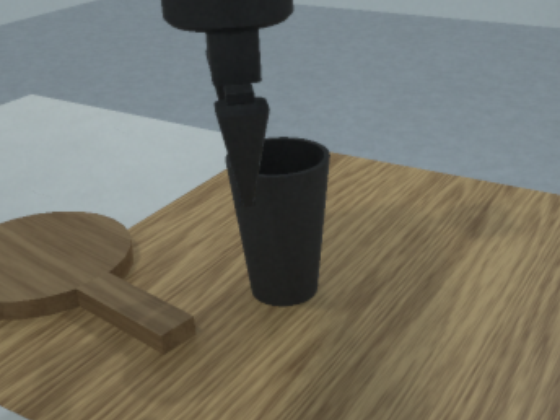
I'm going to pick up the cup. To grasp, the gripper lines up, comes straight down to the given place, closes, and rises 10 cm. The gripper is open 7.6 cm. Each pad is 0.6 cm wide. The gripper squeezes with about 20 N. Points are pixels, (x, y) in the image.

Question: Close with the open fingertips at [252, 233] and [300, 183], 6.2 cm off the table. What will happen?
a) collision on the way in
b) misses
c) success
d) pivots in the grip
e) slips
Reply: c
